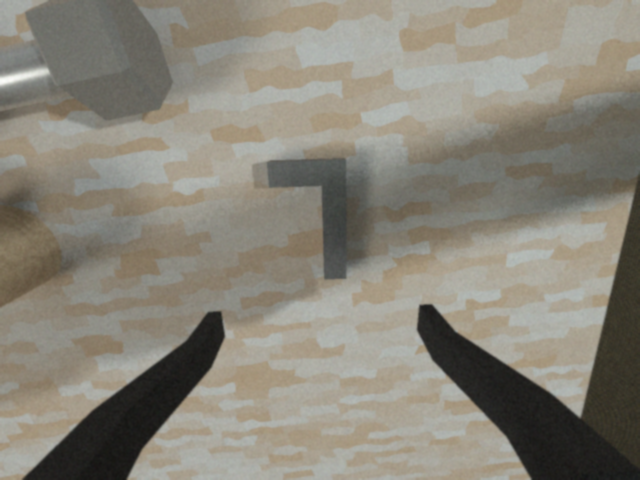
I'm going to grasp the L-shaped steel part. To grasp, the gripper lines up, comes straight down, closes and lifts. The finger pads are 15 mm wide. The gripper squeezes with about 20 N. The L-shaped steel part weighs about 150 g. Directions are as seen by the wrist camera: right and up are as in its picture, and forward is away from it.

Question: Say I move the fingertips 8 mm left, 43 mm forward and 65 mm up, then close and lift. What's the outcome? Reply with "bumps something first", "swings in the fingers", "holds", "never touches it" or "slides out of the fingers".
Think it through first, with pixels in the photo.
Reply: Open fingertips: [233, 200] and [383, 196]
Their height above the table: 2 mm
Way in: clear.
The fingers overlap it by 11 mm from their tips.
Width at the pads: 14 mm
Once gripped, the pads press on it head-on.
Weight: about 150 g
Center of mass: [323, 207], 8 mm horizontally from the middle of where it's gripped
The pads can hold that.
Answer: holds

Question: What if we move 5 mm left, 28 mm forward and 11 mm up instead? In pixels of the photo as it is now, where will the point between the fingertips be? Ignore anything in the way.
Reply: [311, 288]

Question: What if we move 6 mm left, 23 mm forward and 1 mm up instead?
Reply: [309, 307]

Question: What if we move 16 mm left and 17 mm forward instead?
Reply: [291, 312]

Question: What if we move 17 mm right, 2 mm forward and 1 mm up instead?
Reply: [355, 316]

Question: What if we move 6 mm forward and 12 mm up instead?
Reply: [319, 294]

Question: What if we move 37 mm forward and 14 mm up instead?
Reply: [320, 281]
